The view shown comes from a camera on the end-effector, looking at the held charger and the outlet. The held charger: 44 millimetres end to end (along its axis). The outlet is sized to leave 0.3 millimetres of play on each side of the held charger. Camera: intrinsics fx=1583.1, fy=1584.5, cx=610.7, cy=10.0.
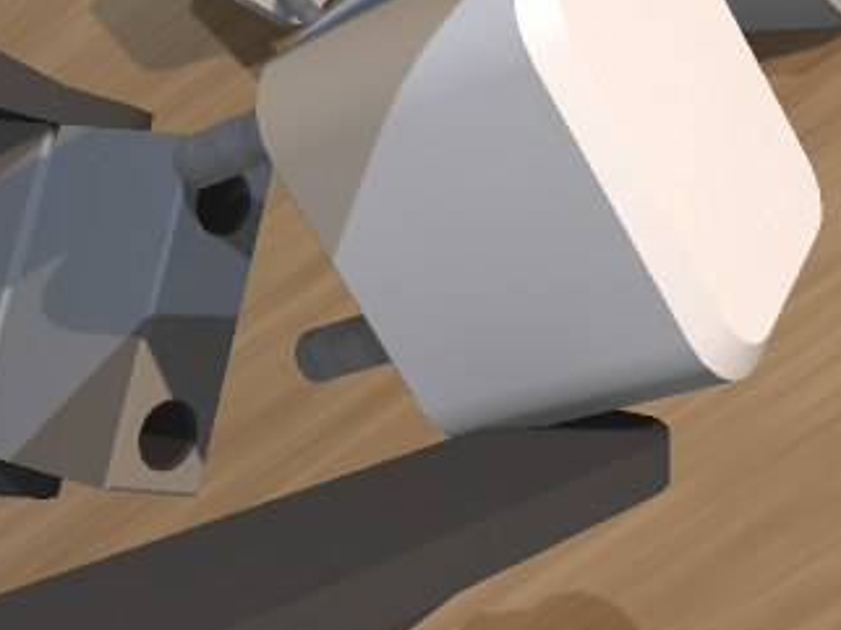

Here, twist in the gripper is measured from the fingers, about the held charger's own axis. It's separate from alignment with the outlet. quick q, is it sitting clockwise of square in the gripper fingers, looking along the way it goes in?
no
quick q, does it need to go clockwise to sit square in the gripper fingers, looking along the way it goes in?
yes
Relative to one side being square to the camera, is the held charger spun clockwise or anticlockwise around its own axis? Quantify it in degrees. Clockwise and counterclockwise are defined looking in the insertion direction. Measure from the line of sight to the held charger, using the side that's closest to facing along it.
anticlockwise, 19.0 degrees
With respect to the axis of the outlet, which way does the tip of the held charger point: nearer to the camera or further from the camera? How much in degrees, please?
nearer, 0.5 degrees
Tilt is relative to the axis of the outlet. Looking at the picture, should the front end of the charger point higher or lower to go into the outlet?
higher
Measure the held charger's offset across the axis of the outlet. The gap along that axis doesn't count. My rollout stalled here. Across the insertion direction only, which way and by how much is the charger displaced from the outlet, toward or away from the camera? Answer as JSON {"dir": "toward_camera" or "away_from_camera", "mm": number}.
{"dir": "away_from_camera", "mm": 1.0}
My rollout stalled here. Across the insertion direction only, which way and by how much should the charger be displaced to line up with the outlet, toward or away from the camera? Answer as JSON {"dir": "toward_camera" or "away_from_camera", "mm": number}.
{"dir": "toward_camera", "mm": 1.0}
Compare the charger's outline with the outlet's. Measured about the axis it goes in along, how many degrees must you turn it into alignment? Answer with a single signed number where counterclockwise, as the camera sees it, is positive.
-43.0 degrees
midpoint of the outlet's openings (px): (196, 316)
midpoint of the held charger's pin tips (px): (251, 262)
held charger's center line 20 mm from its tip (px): (436, 198)
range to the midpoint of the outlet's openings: 13.6 cm
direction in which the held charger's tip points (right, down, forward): [-0.81, 0.32, 0.50]
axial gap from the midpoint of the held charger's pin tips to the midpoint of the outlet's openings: 4.1 mm
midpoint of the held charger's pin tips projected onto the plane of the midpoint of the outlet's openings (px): (218, 257)
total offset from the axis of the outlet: 5.1 mm
